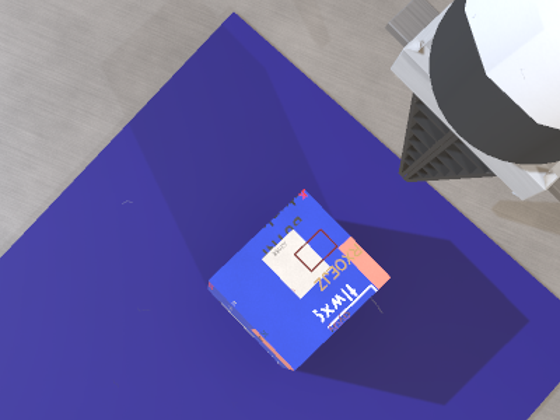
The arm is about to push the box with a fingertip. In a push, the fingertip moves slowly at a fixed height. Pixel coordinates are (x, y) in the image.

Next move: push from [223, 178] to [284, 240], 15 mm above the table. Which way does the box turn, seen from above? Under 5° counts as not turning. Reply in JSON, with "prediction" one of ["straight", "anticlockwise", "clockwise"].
{"prediction": "clockwise"}
